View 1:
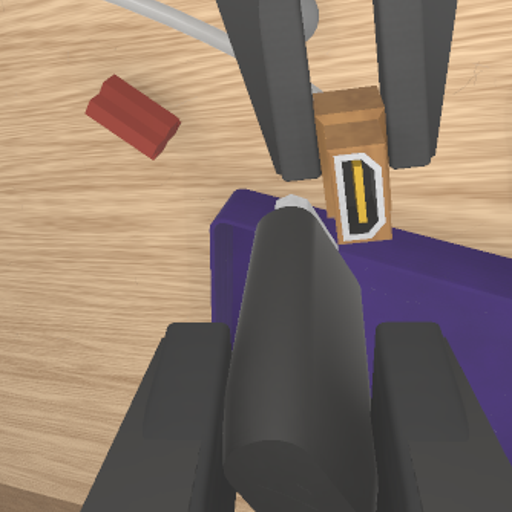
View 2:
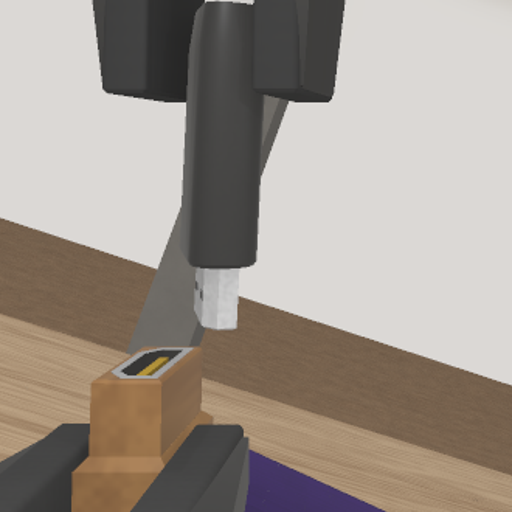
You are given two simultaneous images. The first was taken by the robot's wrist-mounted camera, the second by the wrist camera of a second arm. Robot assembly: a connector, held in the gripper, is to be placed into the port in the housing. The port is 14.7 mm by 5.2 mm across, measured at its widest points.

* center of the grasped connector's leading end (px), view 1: [310, 227]
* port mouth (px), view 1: [361, 197]
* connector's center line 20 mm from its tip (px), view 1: [307, 312]
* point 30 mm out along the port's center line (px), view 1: [386, 326]
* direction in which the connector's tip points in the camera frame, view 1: [0.07, -0.42, 0.90]
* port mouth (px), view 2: [151, 361]
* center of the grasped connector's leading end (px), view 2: [213, 318]
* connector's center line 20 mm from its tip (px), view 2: [220, 182]
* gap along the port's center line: 6.2 mm
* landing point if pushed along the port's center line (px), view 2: [212, 361]
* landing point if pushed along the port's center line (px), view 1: [309, 206]
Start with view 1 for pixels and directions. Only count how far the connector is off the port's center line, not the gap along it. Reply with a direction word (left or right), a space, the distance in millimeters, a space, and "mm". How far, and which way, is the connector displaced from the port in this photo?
left 8.8 mm
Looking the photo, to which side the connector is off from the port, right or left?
Left
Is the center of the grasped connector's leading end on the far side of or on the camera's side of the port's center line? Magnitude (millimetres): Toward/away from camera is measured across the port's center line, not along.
0.7 mm to the far side
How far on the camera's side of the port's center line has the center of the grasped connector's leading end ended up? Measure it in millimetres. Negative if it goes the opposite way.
-0.7
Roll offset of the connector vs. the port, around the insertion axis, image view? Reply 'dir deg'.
ccw 22.6
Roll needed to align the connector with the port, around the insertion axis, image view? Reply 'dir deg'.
cw 22.6
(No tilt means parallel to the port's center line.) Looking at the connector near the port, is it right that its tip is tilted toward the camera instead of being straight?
No
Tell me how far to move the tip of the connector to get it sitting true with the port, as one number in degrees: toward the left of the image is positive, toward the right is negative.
2.3°
